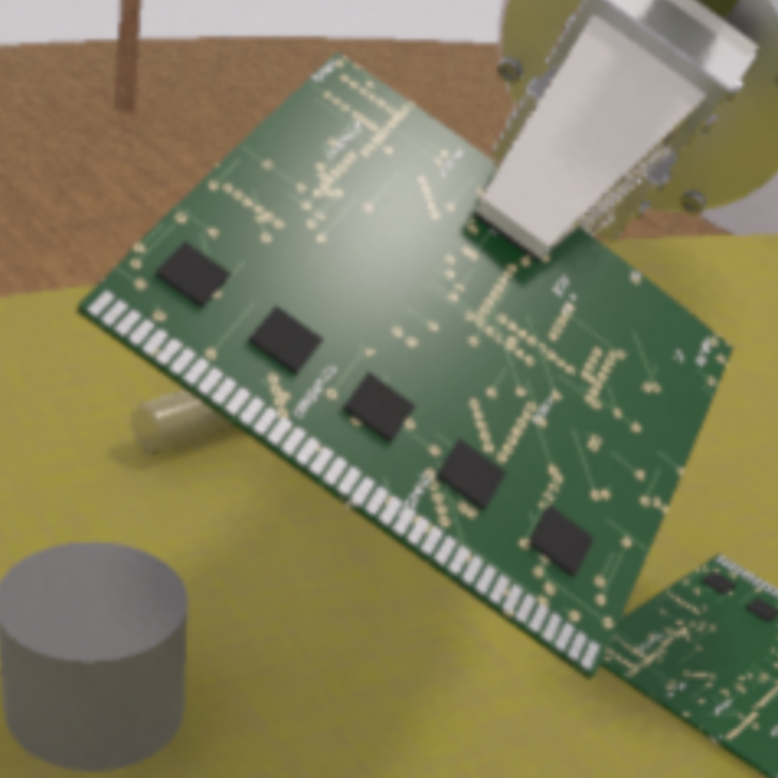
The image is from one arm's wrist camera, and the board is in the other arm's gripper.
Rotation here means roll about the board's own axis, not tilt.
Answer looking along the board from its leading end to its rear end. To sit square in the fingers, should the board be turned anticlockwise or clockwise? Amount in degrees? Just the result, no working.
anticlockwise, 4 degrees
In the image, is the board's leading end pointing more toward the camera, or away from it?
toward
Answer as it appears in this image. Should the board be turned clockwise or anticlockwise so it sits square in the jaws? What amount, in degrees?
anticlockwise, 4 degrees
